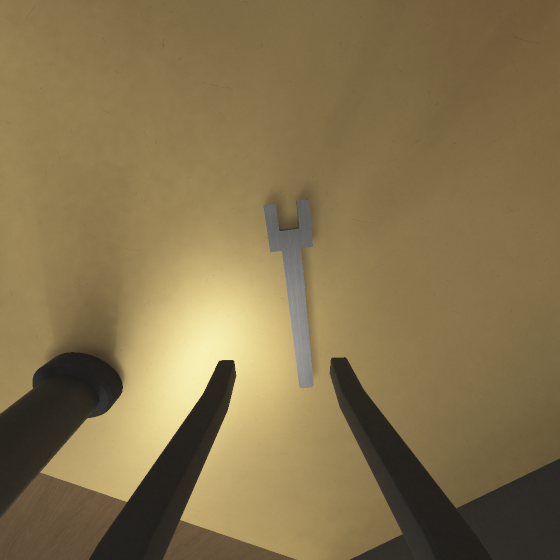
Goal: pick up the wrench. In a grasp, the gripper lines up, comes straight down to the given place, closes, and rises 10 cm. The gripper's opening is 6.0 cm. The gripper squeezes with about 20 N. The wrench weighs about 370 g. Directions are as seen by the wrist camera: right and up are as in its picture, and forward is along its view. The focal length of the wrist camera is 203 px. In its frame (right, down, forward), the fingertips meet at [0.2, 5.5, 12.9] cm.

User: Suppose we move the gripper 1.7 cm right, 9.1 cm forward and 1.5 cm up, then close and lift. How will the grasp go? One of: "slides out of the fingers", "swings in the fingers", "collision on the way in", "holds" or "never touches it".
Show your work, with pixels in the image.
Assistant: Open fingertips: [269, 317] and [324, 316]
Their height above the table: 0.7 cm
Way in: clear.
The fingers overlap it by 0.4 cm from their tips.
Width at the pads: 1.8 cm
Once gripped, the pads press on it about 5° from head-on.
Weight: about 370 g
Center of mass: [297, 301], 1.8 cm horizontally from the middle of where it's gripped
The pads can hold that.
Answer: holds
